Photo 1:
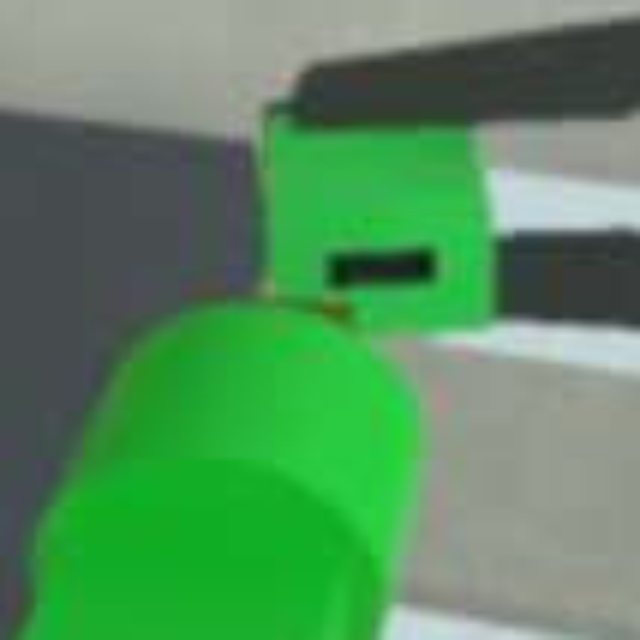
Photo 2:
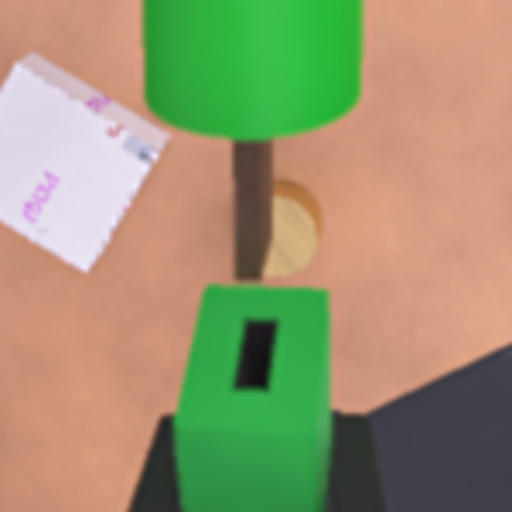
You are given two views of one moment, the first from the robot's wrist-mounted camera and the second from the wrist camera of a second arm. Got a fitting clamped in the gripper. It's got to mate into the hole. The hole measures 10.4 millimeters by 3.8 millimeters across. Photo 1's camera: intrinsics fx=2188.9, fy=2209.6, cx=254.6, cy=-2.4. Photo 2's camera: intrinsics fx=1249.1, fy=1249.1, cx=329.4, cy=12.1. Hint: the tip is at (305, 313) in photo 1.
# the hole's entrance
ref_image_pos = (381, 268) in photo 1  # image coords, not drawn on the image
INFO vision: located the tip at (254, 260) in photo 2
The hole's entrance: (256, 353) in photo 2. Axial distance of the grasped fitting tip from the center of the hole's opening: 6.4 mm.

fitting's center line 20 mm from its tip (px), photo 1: (265, 426)
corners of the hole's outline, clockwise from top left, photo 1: (325, 253), (436, 247), (436, 284), (326, 289)
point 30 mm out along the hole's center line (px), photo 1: (407, 440)
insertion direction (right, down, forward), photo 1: [-0.02, -0.35, 0.94]
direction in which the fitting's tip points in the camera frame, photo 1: [0.19, -0.33, 0.92]
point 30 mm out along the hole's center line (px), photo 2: (243, 117)
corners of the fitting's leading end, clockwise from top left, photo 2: (247, 239), (272, 240), (261, 282), (234, 280)
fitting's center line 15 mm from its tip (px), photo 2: (253, 131)
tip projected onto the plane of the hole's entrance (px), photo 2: (256, 304)
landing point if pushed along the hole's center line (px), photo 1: (303, 280)
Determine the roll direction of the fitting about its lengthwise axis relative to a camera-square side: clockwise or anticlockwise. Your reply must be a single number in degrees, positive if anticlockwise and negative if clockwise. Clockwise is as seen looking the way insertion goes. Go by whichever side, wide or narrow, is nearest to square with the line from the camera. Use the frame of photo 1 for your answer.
19
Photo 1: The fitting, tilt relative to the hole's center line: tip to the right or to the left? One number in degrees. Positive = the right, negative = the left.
12
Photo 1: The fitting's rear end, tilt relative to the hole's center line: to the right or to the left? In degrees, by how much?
12° left
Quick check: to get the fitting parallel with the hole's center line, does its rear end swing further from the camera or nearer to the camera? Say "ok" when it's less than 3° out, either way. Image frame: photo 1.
ok
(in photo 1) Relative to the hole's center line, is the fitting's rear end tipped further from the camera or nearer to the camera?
nearer
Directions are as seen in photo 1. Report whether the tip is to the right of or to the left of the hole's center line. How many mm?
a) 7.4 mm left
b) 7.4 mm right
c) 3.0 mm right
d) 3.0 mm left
a
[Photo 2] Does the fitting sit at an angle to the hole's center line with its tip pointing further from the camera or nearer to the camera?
nearer
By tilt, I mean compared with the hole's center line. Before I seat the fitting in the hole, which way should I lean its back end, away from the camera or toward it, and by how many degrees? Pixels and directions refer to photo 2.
Toward the camera, by 12 degrees.
